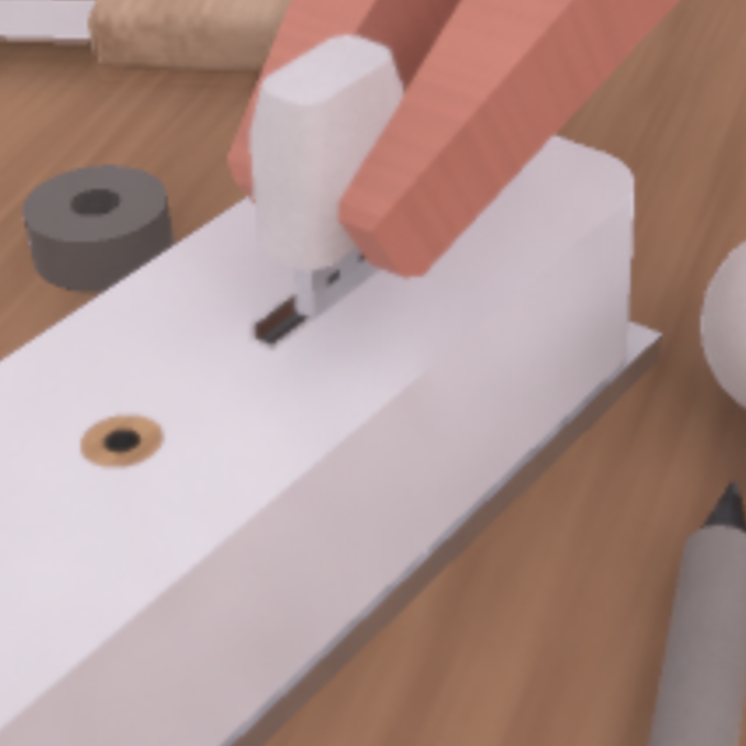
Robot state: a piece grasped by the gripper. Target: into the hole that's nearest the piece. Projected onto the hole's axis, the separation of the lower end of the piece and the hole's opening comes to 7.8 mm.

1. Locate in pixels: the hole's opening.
(294, 312)

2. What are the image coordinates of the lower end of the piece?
(336, 287)

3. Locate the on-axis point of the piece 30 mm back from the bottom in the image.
(327, 71)

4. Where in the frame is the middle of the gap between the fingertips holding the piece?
(318, 228)

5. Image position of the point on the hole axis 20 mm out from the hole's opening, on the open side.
(279, 178)

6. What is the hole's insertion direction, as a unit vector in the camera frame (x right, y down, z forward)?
[0.01, 0.76, 0.65]

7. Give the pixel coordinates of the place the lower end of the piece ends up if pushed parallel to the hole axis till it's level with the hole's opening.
(340, 338)

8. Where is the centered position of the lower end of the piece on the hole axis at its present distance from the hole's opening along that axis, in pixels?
(288, 262)

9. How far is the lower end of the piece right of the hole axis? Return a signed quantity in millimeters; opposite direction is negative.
5.6

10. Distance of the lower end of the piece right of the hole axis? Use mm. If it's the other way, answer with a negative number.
5.6

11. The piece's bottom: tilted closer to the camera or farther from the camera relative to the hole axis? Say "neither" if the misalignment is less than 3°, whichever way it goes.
neither

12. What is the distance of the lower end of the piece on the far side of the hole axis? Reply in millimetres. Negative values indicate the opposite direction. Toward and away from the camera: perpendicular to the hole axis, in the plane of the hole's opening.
-6.6

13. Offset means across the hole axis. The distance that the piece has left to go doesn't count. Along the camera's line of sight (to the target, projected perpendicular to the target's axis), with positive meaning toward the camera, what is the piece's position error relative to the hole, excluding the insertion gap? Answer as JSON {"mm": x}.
{"mm": 6.6}
